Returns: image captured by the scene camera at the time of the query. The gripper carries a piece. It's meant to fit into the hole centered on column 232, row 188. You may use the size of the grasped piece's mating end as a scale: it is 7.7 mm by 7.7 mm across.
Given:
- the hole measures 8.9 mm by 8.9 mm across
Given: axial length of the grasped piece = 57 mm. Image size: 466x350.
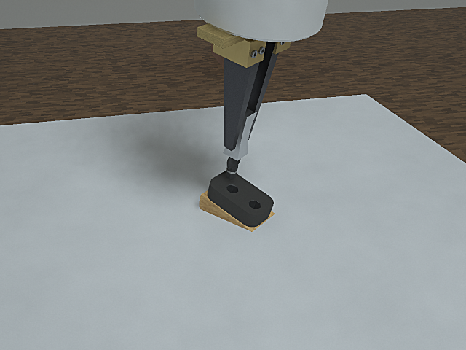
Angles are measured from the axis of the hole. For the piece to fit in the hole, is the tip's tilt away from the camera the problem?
No
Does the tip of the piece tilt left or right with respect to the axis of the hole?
right
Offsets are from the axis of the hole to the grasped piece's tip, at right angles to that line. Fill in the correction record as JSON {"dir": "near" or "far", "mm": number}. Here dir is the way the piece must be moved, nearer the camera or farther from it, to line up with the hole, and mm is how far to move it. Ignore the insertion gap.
{"dir": "near", "mm": 10.6}
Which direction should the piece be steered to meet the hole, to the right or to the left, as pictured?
It should be steered to the right.
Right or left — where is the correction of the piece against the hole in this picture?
Right
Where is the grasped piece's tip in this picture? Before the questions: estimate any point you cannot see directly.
(230, 176)
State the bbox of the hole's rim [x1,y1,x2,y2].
[226, 184, 238, 193]
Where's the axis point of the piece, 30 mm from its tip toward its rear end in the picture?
(237, 143)
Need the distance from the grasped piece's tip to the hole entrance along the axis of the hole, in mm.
2.7 mm
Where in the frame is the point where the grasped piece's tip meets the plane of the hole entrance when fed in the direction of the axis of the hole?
(229, 179)
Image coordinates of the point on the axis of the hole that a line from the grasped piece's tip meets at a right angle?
(233, 186)
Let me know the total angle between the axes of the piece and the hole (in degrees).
5 degrees
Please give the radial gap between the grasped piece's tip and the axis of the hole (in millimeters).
11.5 mm
